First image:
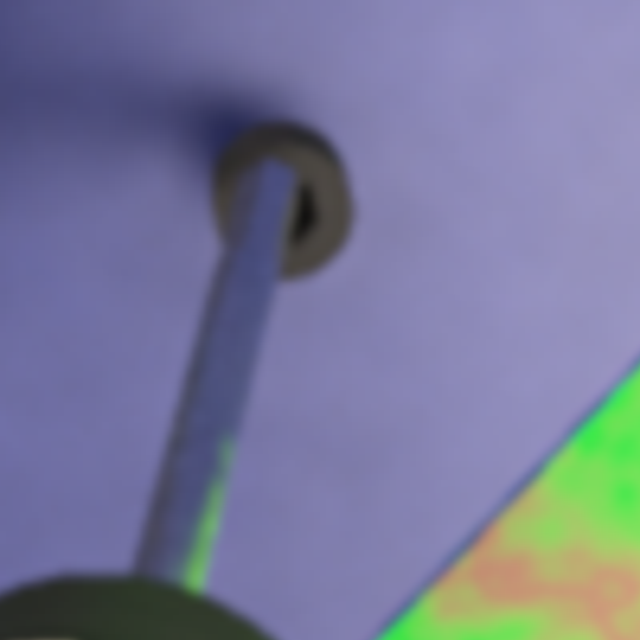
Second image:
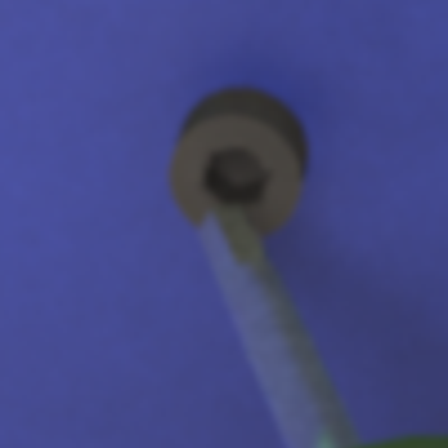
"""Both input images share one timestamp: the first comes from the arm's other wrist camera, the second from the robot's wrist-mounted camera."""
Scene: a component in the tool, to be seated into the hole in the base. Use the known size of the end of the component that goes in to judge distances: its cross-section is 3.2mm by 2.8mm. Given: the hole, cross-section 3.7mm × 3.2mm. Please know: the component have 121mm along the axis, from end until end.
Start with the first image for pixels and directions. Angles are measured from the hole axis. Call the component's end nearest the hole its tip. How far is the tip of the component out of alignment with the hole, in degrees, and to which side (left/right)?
12 degrees, right

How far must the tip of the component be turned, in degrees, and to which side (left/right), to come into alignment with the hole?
12 degrees, left

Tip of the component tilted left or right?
Right

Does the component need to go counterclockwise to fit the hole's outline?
Yes

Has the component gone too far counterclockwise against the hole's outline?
No

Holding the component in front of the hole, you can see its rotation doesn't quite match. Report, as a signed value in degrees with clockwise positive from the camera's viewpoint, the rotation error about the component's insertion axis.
+14 degrees

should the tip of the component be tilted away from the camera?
yes

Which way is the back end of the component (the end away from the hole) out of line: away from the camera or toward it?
Away from the camera

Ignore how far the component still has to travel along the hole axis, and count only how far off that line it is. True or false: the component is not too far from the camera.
True
